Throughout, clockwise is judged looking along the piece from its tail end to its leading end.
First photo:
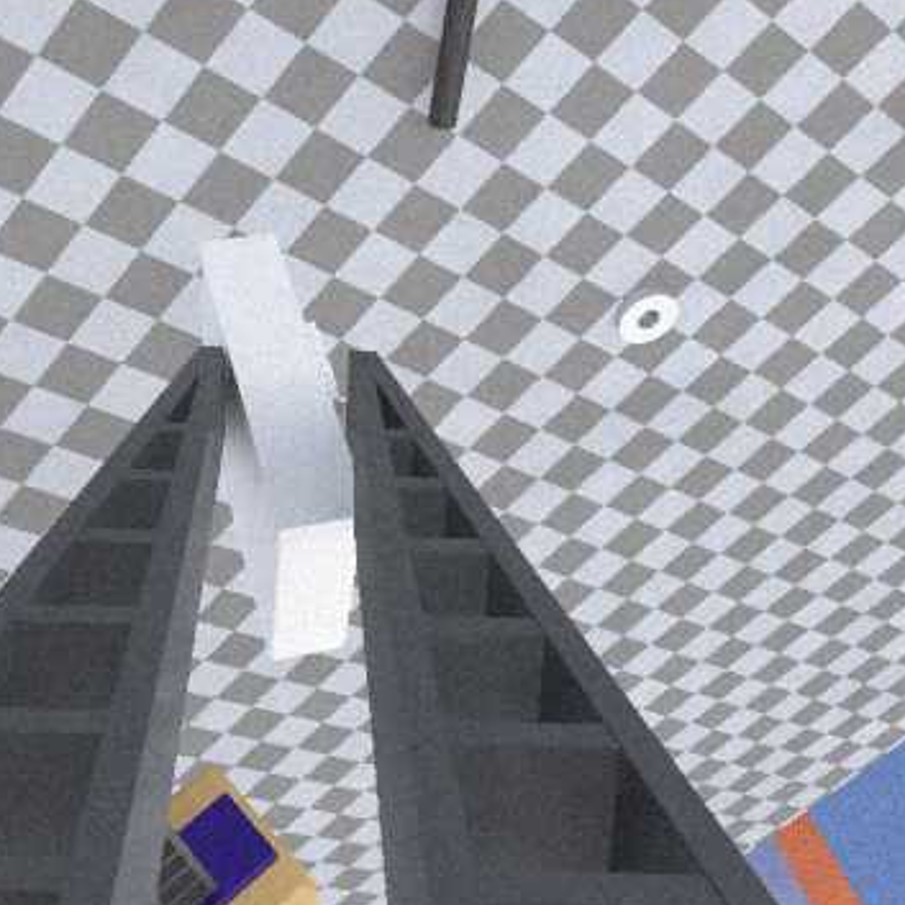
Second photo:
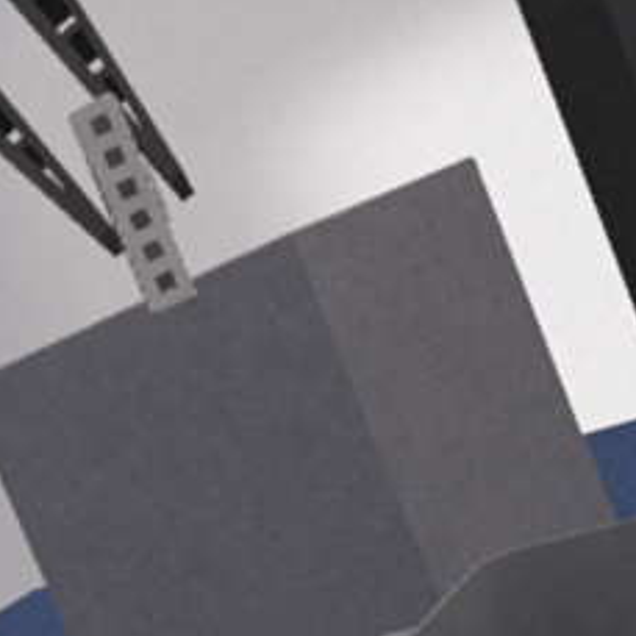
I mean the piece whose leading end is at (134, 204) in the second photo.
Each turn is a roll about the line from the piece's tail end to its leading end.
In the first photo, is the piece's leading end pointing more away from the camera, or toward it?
away

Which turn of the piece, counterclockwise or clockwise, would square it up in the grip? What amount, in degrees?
clockwise, 15°

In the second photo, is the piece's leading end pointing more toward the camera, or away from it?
toward
